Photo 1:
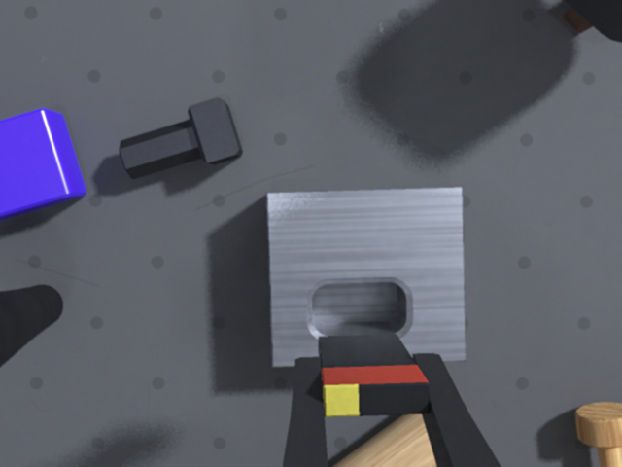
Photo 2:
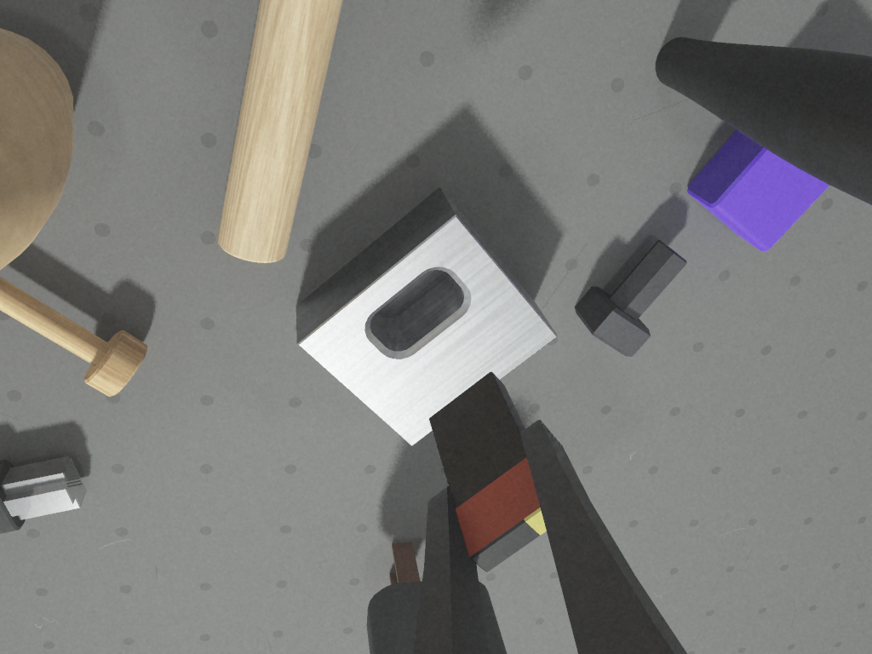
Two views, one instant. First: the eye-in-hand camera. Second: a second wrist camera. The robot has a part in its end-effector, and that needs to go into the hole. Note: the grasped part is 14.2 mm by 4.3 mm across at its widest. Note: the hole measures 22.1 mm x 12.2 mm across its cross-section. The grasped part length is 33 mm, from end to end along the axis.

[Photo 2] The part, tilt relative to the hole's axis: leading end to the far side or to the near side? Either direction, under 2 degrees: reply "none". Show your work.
If it were straight, the part would be seen about 37° from end-on
It's seen about 37° from end-on
Its back end leans 37 - 37 = 0°
=> none
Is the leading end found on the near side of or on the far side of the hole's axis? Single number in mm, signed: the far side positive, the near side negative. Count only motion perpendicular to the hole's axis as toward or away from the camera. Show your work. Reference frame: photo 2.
Leading end at x=466, y=401, hole at x=418, y=314
Gap along the axis ≈ 38.1 mm
Pushed straight in, it lands at x=429, y=304
Its miss has a component of 5.4 px to the near side
Scale that way ≈ 3.92 px/mm
Offset = 5.4 / 3.92 = 1.4 mm
=> -1.4
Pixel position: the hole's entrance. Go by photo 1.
x=359, y=310
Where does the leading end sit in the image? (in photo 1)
x=357, y=346
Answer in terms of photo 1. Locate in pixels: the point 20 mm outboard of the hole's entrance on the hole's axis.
x=367, y=326
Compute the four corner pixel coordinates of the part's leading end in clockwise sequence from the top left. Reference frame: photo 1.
x=317, y=335, x=397, y=333, x=397, y=357, x=318, y=359
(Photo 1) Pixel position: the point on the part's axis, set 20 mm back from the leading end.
x=367, y=374
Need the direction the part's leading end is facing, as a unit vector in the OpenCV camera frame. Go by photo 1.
[-0.01, -0.05, 1.00]
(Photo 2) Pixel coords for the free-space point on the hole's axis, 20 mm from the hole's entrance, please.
x=434, y=360
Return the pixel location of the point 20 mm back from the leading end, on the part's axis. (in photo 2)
x=494, y=475
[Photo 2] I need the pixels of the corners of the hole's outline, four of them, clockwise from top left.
x=362, y=327, x=439, y=265, x=472, y=301, x=397, y=360
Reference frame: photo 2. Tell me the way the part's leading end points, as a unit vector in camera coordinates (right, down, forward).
[-0.18, -0.47, 0.86]
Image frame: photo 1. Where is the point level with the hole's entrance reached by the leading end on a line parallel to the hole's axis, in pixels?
x=345, y=311
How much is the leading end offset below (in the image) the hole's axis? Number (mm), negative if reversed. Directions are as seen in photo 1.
+0.3
